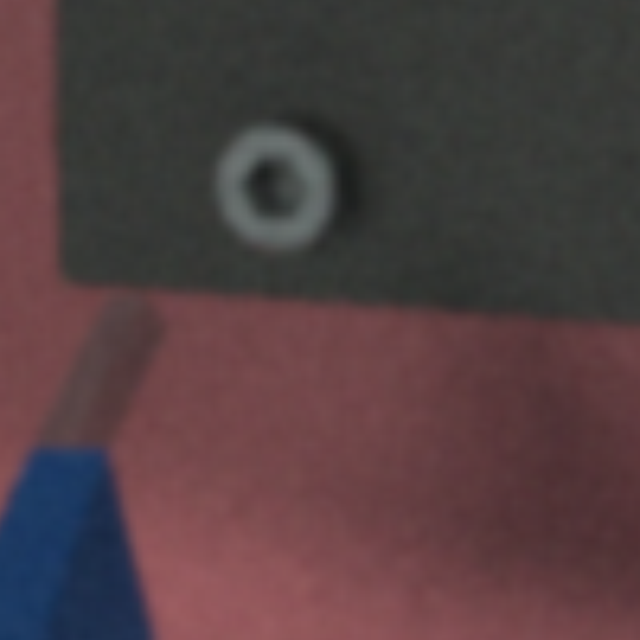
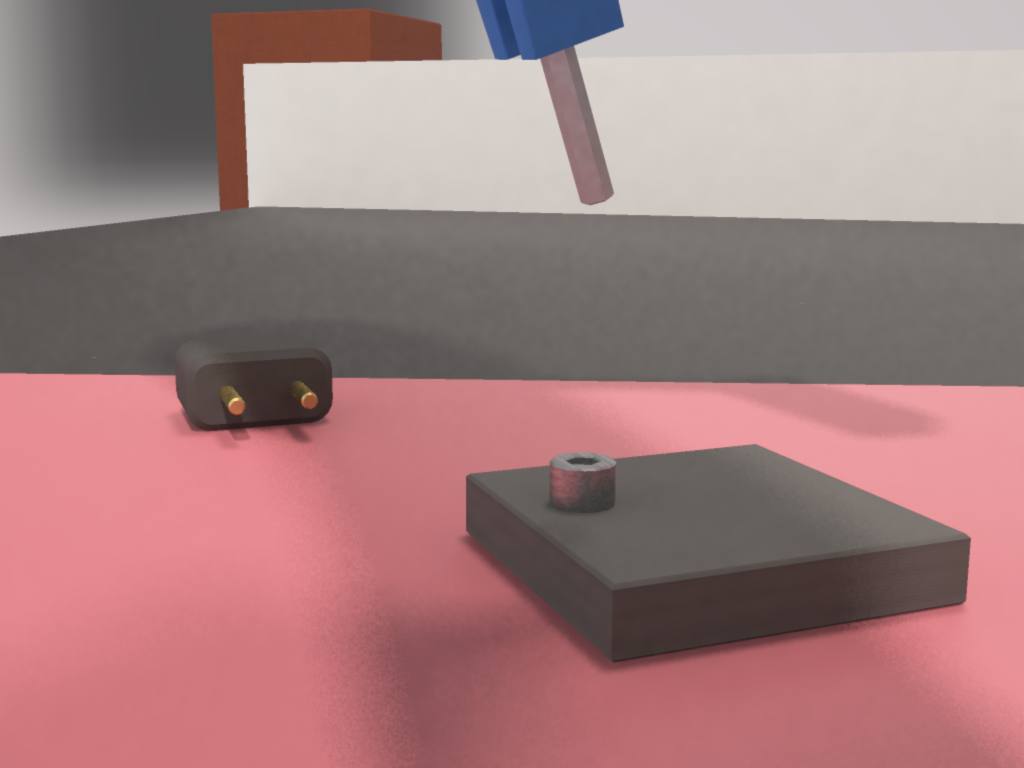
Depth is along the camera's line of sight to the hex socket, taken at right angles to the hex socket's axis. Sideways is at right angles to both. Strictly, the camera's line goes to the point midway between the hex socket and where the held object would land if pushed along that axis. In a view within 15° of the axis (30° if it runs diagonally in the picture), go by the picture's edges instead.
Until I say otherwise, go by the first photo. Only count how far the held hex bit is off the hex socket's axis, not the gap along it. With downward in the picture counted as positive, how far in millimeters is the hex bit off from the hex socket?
+3 mm
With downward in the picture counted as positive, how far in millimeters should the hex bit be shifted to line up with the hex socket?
-3 mm
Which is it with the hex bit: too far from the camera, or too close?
Too close to the camera, 4 mm.
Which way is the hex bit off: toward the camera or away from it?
Toward the camera, 4 mm.
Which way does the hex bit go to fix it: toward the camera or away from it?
Away from the camera, 4 mm.
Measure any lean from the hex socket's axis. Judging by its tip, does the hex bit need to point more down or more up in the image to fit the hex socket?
down
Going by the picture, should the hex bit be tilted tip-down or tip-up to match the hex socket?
tip-down
